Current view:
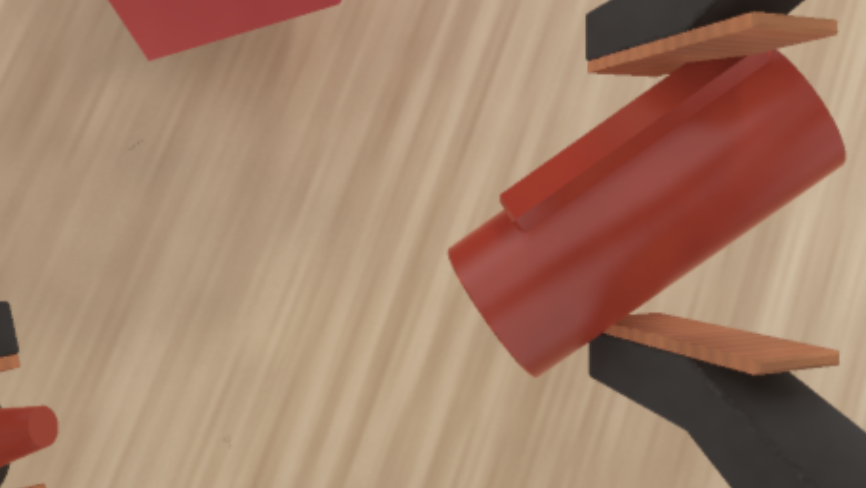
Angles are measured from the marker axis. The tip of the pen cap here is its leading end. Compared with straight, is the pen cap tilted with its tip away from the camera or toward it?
It's tilted with its tip toward the camera.
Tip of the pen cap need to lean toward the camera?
No
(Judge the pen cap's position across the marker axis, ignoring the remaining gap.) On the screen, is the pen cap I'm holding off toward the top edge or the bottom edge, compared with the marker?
top
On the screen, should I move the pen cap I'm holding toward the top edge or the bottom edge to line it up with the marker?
bottom
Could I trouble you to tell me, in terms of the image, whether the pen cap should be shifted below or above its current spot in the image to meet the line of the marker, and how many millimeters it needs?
Below, 1 mm
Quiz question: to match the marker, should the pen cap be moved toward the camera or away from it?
Toward it
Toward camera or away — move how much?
27 mm toward the camera.
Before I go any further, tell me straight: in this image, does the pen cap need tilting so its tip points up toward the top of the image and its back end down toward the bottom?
Yes
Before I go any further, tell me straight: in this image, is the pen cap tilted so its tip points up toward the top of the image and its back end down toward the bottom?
No
